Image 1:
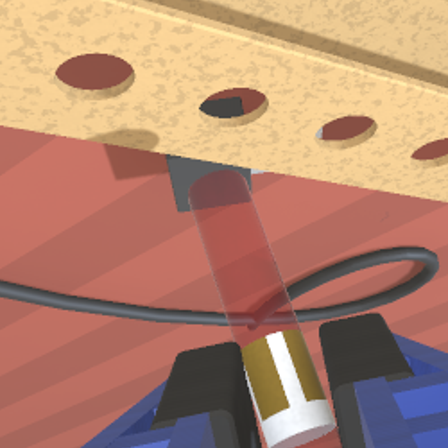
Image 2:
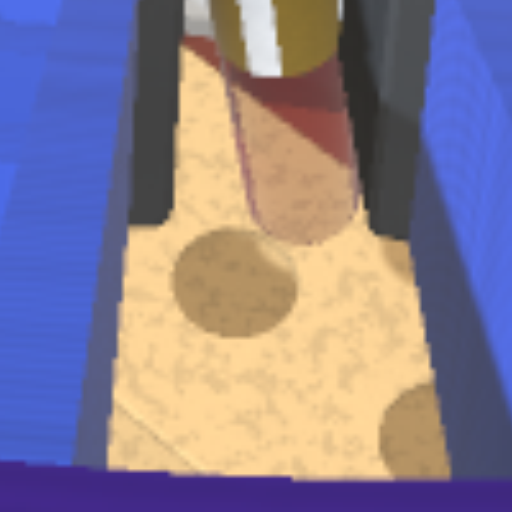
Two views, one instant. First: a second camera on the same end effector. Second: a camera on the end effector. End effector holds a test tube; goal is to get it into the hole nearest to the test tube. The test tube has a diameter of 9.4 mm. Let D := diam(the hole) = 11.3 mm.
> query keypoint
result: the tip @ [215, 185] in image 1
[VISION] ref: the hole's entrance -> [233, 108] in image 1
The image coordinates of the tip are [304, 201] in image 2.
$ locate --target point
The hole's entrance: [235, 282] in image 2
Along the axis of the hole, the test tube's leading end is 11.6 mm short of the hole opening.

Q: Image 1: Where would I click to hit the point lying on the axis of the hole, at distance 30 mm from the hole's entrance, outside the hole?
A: [265, 283]
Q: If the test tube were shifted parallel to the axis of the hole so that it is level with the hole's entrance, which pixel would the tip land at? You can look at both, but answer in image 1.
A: [205, 122]
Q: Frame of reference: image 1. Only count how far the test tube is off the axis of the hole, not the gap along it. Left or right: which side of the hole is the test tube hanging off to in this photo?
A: left
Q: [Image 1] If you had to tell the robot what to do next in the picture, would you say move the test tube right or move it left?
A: I'd say move it right.
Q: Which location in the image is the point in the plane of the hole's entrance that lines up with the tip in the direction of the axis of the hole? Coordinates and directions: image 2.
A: [292, 260]
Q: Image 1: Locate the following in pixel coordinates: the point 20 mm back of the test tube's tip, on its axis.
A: [255, 300]
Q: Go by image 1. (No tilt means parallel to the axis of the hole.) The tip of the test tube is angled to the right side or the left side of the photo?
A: It is angled to the left side.
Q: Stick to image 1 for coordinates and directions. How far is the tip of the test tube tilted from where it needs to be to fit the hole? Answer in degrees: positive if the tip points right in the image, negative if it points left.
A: -8.9°
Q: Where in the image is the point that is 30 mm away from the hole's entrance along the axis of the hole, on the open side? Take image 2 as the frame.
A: [258, 111]
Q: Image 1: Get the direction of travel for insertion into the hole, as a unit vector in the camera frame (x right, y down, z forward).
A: [-0.18, -0.87, 0.45]
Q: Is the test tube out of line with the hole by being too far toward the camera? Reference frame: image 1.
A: No
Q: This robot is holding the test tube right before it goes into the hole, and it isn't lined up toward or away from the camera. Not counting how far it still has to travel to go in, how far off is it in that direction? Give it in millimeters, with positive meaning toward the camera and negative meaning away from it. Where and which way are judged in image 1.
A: -2.8 mm
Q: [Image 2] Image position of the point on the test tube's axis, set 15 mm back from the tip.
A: [291, 109]
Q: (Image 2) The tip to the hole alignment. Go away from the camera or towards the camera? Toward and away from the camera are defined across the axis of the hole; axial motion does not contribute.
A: towards
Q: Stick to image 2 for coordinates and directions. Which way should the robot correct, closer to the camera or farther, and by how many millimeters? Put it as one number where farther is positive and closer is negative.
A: -3.1 mm
